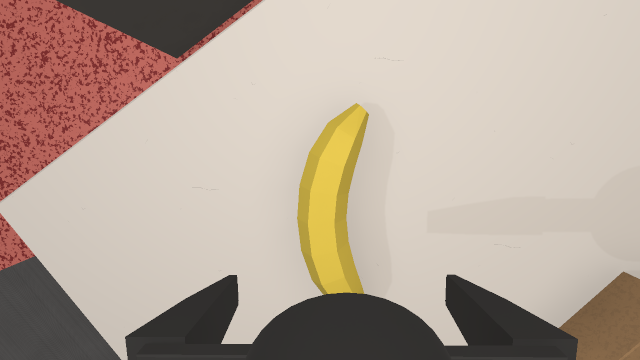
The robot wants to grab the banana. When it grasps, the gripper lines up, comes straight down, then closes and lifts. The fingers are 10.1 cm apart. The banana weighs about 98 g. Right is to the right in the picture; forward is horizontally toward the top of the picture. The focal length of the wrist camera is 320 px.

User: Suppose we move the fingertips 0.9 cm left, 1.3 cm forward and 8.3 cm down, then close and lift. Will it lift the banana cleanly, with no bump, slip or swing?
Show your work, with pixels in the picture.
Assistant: Open fingertips: [257, 218] and [393, 217]
Their height above the table: 1.2 cm
Way in: clear.
The fingers overlap it by 1.9 cm from their tips.
Width at the pads: 3.6 cm
Once gripped, the pads press on it head-on.
Weight: about 98 g
Center of mass: [331, 217], 0.7 cm horizontally from the middle of where it's gripped
The pads can hold that.
Answer: Yes
